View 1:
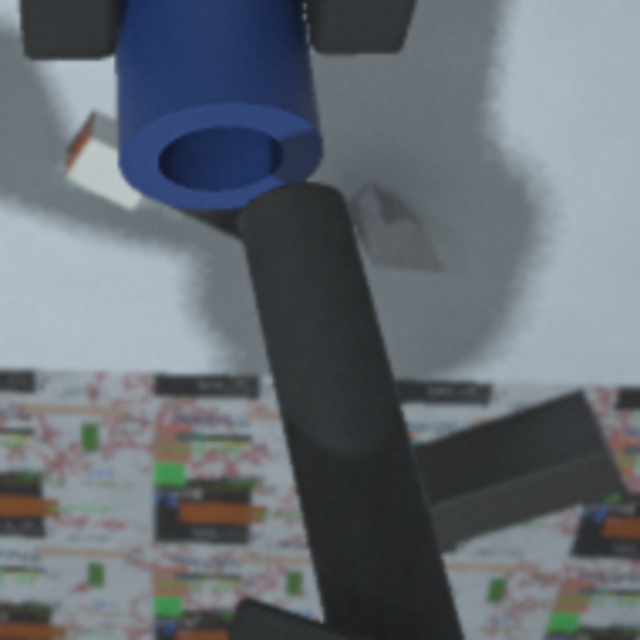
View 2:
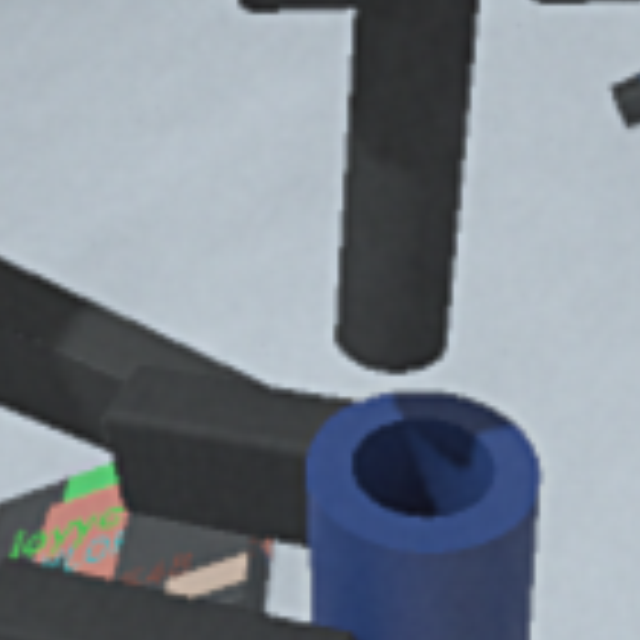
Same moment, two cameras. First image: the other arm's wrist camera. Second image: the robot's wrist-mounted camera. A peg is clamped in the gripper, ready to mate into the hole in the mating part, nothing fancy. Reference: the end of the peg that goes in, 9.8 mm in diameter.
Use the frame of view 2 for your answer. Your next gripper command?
Swing the peg's rear end 3 deg left and 6 deg towards the camera, pivoting on its leading end. Move the peg 2.9 mm right and 6.4 mm towards the camera. Then push it straight in.
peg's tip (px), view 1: (290, 205)
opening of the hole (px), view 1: (220, 160)
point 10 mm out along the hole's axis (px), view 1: (229, 253)
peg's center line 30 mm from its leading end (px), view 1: (374, 551)
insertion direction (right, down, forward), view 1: [-0.02, -0.84, 0.53]
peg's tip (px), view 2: (390, 346)
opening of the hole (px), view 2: (423, 465)
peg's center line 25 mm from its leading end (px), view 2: (410, 80)
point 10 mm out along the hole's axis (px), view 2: (424, 373)
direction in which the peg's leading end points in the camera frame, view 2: [-0.03, 0.91, 0.41]
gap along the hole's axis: 7.6 mm
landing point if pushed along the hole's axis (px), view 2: (390, 414)
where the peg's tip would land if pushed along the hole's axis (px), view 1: (281, 133)
